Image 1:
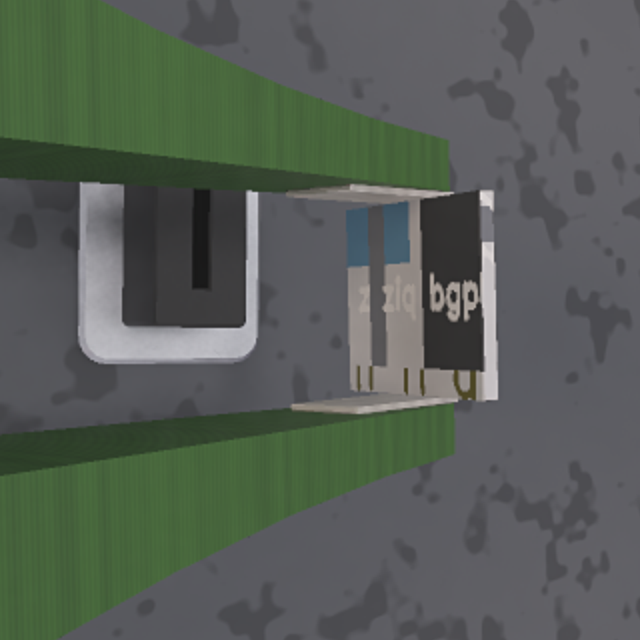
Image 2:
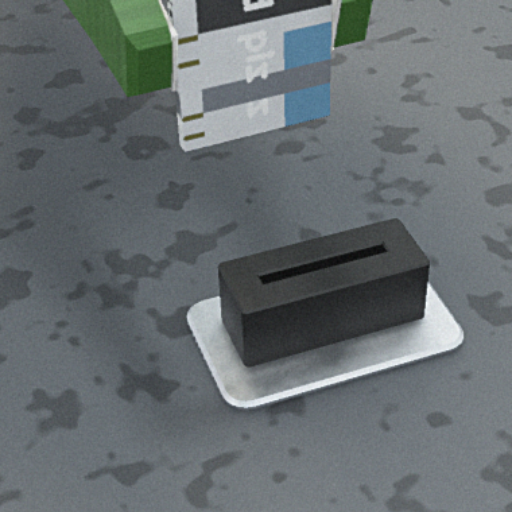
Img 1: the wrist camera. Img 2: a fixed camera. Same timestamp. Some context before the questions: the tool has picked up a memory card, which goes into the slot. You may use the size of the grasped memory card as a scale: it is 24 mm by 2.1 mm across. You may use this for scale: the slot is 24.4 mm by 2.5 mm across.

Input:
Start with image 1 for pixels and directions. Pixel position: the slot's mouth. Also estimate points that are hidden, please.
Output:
[202, 208]
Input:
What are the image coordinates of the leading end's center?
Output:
[354, 300]
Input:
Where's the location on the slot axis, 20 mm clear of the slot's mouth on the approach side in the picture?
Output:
[258, 198]
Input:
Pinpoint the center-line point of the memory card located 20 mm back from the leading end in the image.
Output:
[433, 297]
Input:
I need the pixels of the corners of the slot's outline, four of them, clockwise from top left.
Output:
[195, 128], [211, 130], [209, 288], [193, 287]
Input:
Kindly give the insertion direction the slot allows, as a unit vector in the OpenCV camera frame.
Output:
[-0.64, 0.01, 0.77]
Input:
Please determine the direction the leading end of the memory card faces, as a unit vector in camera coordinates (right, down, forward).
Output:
[-0.64, 0.01, 0.77]
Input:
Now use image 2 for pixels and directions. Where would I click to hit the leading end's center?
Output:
[255, 130]
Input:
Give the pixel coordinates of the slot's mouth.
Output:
[323, 262]
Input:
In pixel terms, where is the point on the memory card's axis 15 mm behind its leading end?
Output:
[253, 43]
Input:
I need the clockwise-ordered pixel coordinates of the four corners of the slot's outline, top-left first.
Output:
[258, 274], [382, 242], [387, 250], [263, 283]
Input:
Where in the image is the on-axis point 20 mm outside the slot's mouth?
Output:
[325, 173]
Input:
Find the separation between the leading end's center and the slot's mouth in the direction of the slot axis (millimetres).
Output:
36.5
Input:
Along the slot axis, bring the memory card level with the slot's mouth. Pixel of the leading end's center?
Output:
[261, 304]
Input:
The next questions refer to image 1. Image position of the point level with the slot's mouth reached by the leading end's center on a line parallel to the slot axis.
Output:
[241, 303]
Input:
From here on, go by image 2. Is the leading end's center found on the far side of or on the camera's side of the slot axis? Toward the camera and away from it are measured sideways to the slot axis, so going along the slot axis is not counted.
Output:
Camera's side
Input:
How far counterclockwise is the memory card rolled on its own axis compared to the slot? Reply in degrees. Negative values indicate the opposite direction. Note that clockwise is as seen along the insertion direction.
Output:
+2
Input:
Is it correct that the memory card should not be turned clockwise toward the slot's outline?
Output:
No
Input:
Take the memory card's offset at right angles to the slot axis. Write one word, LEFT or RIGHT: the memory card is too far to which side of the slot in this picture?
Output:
LEFT
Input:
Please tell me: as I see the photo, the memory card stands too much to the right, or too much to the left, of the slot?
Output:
Too much to the left
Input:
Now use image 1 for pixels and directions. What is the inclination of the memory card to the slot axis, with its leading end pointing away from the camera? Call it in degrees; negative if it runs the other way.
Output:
0
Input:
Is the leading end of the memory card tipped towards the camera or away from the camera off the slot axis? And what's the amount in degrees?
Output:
0°
